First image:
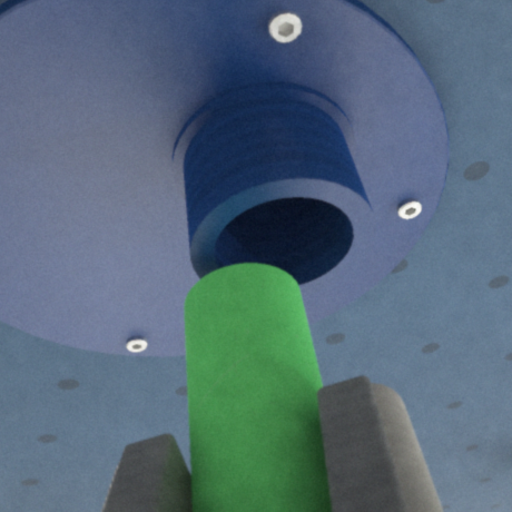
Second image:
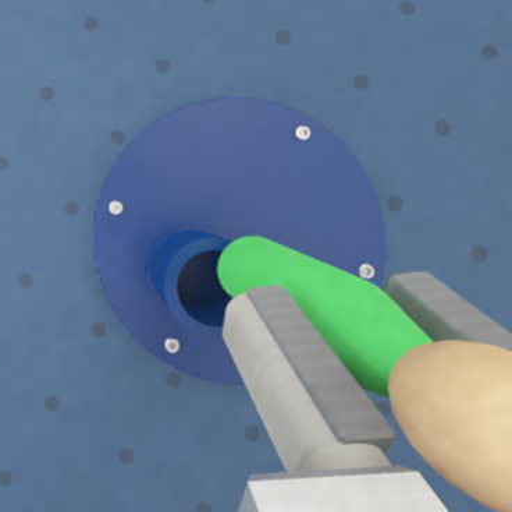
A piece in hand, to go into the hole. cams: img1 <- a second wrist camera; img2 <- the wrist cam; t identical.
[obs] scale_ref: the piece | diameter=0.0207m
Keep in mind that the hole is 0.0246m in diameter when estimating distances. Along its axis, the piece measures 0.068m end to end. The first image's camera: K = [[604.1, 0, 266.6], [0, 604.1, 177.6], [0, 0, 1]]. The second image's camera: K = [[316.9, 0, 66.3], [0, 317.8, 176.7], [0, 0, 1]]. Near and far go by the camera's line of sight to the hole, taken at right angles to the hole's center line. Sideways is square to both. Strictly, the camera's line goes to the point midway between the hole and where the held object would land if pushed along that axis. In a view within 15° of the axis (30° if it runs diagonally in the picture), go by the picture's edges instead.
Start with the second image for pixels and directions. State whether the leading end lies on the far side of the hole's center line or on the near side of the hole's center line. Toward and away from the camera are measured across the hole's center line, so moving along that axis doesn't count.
far side
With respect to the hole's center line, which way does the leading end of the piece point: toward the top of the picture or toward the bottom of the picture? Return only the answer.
up
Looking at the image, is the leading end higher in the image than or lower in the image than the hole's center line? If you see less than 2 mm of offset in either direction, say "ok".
higher
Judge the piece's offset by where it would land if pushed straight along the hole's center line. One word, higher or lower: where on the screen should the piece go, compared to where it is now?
lower
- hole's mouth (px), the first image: (284, 246)
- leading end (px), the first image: (242, 301)
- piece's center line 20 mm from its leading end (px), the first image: (257, 404)
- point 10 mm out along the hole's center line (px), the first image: (295, 294)
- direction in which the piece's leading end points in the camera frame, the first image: [-0.14, -0.62, 0.77]
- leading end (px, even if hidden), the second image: (251, 268)
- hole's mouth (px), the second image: (215, 288)
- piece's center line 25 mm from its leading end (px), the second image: (307, 304)
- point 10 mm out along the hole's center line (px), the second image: (229, 298)
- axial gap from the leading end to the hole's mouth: 4.2 mm
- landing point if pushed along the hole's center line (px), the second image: (244, 265)
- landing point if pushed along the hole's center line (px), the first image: (239, 282)
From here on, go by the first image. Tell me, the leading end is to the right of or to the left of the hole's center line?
left
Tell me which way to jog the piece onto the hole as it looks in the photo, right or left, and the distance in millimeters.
Right, 9.0 millimeters
